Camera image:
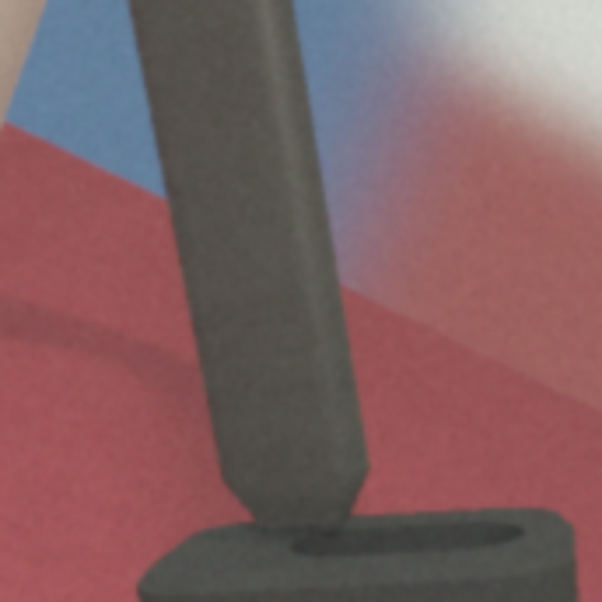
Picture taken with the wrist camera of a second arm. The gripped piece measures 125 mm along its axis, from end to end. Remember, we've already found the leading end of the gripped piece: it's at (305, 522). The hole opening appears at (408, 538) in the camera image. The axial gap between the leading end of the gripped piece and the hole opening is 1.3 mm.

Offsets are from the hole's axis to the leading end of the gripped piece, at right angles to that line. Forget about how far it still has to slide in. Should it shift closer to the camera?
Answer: Yes
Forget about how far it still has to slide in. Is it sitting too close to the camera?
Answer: No
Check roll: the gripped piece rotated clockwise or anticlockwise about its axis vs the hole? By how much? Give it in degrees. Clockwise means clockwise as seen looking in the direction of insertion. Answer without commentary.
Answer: clockwise, 16°
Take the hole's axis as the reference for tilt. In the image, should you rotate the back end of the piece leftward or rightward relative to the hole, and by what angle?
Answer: Rightward, 4°
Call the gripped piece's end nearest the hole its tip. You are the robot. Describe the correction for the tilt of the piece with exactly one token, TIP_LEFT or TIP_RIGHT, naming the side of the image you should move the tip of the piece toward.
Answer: TIP_LEFT
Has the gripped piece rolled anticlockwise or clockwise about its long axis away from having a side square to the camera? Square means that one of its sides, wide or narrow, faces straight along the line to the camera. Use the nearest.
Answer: clockwise
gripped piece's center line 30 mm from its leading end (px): (234, 136)
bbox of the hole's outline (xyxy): [289, 522, 523, 556]
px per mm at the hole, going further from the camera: 2.6
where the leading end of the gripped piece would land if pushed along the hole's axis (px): (306, 537)
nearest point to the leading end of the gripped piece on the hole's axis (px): (406, 523)
